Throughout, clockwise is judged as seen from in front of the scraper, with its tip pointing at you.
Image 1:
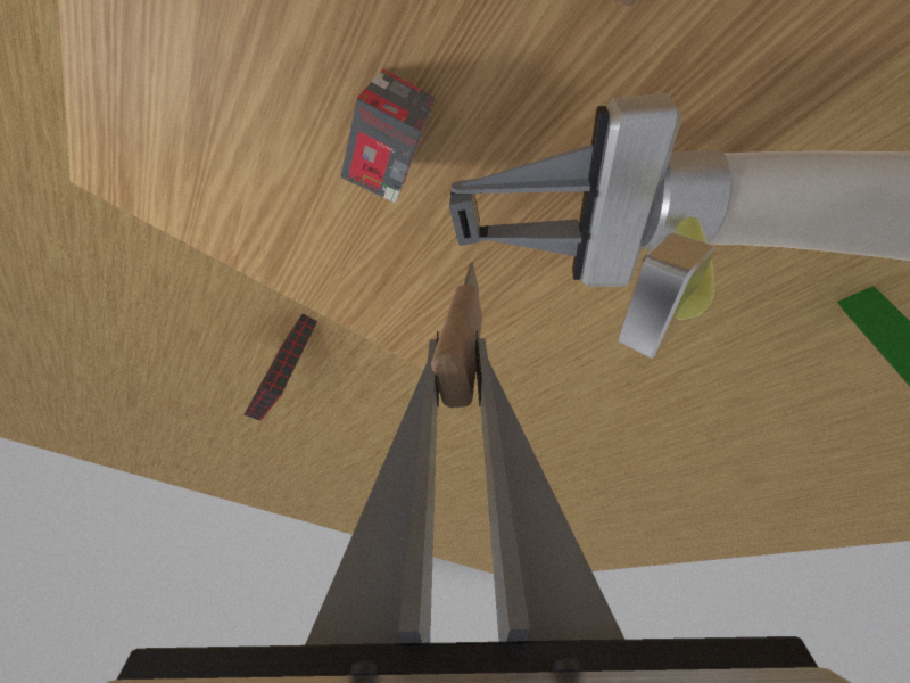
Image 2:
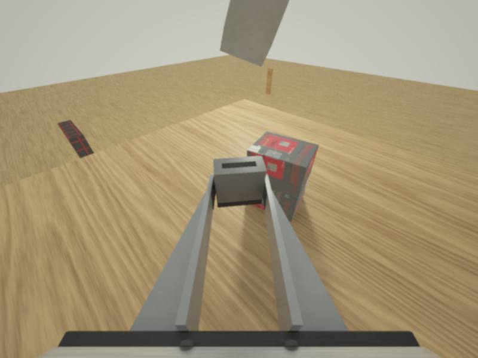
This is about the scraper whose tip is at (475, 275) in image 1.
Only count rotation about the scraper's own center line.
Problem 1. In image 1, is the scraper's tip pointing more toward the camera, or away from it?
Away
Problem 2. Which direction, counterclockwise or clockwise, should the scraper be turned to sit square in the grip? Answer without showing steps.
Counterclockwise
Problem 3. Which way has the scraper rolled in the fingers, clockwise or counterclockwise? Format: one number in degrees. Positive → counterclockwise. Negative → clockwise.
-12.1
